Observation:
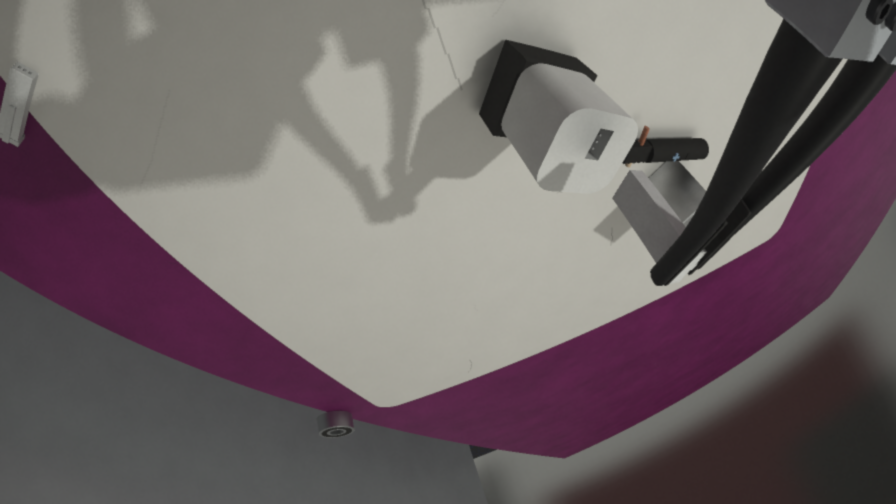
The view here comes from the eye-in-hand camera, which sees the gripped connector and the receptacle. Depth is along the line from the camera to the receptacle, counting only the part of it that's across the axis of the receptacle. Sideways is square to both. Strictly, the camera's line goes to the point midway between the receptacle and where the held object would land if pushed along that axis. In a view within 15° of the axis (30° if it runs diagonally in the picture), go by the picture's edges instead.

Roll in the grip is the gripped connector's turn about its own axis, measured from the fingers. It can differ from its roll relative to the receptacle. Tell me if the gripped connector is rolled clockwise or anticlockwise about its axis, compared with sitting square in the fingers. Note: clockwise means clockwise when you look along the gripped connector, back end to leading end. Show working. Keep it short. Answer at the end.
Across its leading end, its midline runs from (617, 197) to (635, 169)
Square in the fingers, that would run from (621, 197) to (631, 169)
So it's rolled about 15° clockwise
Answer: Clockwise
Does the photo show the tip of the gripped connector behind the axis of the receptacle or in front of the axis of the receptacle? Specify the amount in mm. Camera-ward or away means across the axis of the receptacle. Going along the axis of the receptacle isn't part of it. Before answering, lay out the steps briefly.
Leading end at (626, 183), receptacle at (599, 144)
Gap along the axis ≈ 16.5 mm
Pushed straight in, it lands at (597, 148)
Its miss has a component of 1.4 px away from the viewer
Scale that way ≈ 2.18 px/mm
Offset = 1.4 / 2.18 = 0.6 mm
Answer: Behind, 0.6 mm
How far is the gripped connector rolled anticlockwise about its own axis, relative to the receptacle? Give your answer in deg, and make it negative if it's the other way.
3
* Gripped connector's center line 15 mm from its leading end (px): (655, 223)
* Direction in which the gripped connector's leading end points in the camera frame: [-0.28, -0.76, 0.58]
